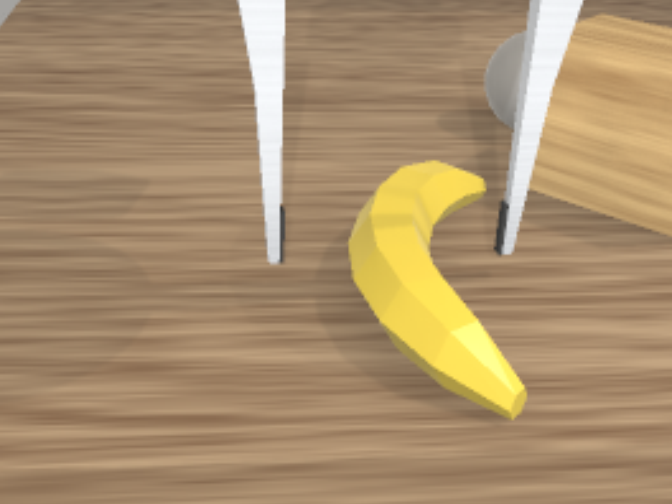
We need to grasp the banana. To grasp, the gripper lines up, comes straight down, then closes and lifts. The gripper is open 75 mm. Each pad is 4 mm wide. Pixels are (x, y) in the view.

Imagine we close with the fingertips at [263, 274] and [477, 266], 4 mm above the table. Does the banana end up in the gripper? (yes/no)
yes
